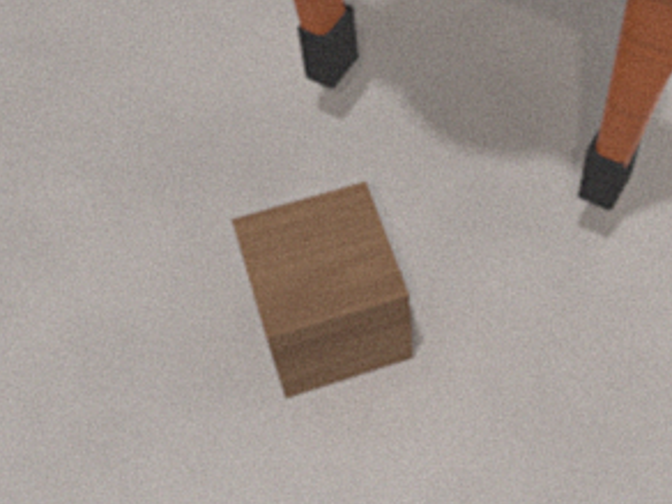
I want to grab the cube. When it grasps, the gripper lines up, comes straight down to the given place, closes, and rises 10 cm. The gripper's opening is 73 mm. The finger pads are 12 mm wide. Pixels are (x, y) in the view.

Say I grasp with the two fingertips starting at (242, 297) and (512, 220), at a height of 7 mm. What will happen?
It's held firmly, and lifts cleanly.
